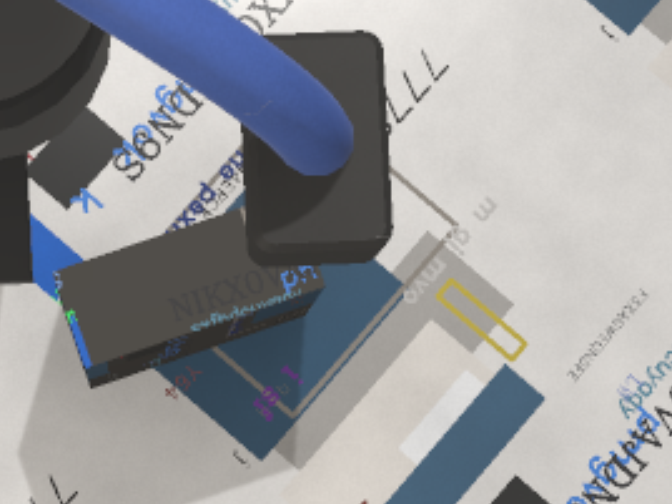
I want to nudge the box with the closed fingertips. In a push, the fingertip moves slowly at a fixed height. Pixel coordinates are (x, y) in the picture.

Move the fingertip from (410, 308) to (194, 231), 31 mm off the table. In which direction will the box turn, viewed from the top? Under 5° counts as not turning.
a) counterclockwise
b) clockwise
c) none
a
